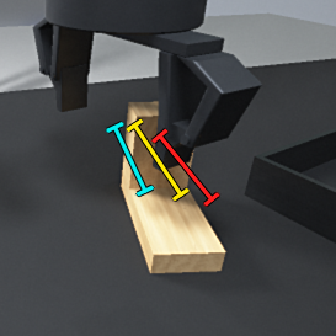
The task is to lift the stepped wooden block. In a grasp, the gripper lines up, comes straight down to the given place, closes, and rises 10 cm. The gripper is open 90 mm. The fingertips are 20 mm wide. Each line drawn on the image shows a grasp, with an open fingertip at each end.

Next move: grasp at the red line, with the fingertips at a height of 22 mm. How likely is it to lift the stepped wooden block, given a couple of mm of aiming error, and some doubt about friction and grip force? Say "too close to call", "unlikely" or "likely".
likely
